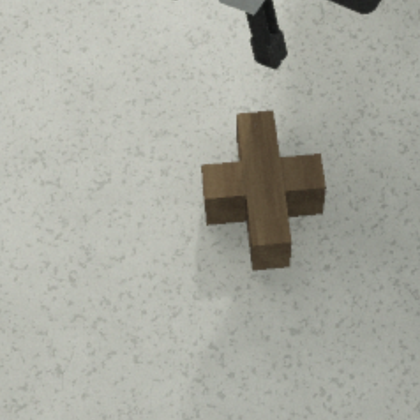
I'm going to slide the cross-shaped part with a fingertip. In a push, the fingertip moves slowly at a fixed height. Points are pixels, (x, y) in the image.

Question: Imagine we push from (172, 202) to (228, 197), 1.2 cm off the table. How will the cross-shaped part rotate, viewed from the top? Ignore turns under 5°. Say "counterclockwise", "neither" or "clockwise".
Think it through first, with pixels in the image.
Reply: In the image, it goes mostly right.
The center of mass is at (262, 189).
The push's line passes through the center of mass.
Pushing right, through the center of mass, slides it with almost no turn.
Answer: neither
